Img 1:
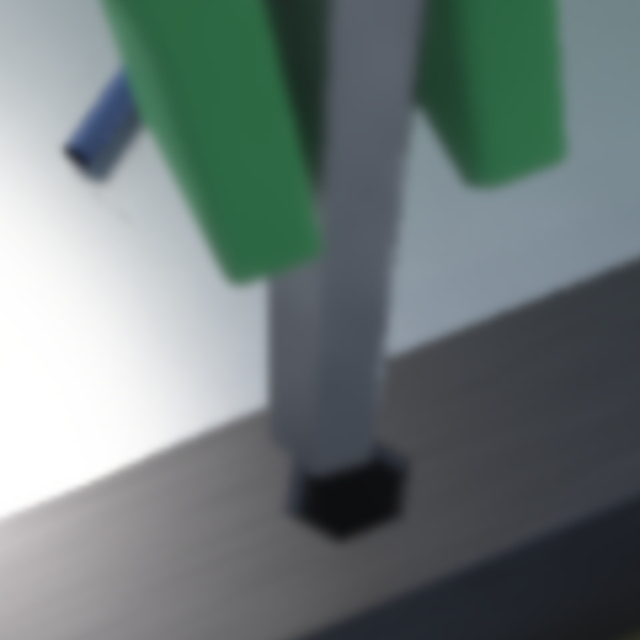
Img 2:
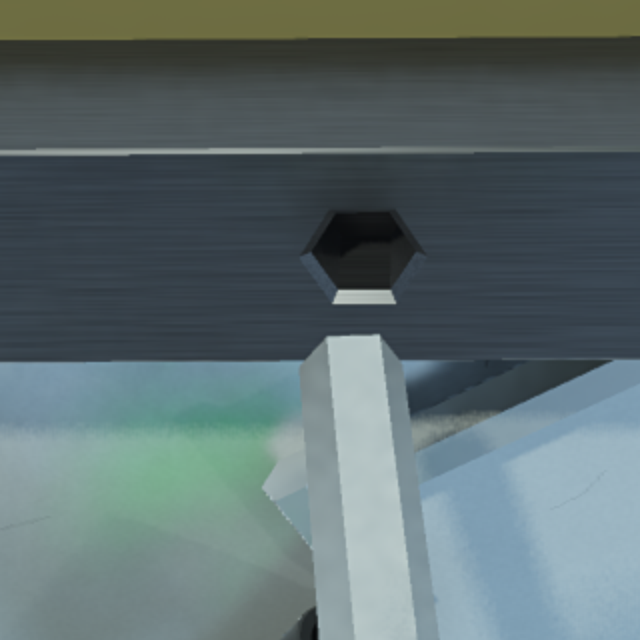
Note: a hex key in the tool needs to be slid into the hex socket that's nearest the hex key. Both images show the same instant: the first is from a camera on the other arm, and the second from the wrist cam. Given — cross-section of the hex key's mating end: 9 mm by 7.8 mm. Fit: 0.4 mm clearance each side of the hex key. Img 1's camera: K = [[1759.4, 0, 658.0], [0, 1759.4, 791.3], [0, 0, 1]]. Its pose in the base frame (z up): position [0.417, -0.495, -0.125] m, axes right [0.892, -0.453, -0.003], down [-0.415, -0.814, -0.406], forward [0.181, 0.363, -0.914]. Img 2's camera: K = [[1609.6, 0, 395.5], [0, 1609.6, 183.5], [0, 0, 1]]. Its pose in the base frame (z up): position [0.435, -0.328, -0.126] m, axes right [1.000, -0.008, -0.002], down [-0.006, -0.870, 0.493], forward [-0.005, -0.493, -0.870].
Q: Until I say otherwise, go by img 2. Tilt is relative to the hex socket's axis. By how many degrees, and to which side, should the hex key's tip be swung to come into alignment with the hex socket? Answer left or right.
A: 7 degrees, right
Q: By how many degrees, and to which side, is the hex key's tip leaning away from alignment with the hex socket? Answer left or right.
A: 7 degrees, left
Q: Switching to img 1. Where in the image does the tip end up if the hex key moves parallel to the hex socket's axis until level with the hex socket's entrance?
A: (350, 514)
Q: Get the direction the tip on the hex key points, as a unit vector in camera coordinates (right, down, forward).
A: [-0.20, 0.22, 0.95]
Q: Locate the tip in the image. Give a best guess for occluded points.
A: (324, 426)
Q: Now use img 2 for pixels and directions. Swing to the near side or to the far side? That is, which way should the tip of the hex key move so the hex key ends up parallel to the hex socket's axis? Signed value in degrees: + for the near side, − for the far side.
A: -15
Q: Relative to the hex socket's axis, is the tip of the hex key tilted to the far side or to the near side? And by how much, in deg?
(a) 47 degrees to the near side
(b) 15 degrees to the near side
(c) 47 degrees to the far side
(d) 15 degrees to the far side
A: b
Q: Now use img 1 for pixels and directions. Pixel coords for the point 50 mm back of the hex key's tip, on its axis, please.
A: (345, 13)
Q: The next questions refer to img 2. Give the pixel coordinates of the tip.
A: (350, 360)
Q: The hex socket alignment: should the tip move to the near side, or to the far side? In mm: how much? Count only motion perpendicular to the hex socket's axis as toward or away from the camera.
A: Near side, 2.7 mm
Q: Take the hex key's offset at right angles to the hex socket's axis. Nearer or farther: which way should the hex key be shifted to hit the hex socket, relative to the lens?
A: Nearer
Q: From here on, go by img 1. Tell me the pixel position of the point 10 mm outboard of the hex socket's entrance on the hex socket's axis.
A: (327, 416)
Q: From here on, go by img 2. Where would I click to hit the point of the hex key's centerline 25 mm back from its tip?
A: (377, 616)
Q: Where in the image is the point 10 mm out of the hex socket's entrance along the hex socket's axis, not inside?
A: (361, 318)
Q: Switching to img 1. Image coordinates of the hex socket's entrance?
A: (348, 486)
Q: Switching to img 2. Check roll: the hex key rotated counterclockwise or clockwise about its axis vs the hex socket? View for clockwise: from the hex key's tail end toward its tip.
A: Clockwise
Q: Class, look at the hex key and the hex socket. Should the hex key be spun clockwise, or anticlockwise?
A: anticlockwise
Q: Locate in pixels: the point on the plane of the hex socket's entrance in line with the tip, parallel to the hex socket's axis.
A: (353, 281)
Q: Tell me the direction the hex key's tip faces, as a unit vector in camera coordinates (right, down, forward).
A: [-0.10, -0.70, 0.71]
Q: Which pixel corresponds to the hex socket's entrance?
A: (363, 257)
